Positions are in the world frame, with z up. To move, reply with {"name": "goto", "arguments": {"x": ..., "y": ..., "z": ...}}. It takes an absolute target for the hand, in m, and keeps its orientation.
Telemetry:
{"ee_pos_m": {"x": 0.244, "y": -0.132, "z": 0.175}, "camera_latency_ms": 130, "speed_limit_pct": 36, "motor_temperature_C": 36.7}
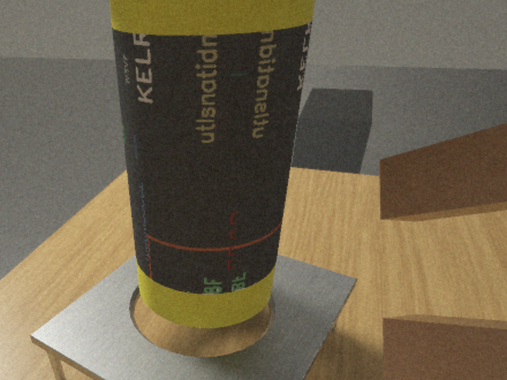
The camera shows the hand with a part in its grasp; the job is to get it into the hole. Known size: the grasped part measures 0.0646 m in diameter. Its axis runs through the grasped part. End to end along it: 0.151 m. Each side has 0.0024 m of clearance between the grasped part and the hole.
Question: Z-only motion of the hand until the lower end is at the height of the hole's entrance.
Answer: {"name": "goto", "arguments": {"x": 0.244, "y": -0.132, "z": 0.165}}

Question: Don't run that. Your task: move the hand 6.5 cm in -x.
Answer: {"name": "goto", "arguments": {"x": 0.179, "y": -0.132, "z": 0.175}}

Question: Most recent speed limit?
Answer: 36%
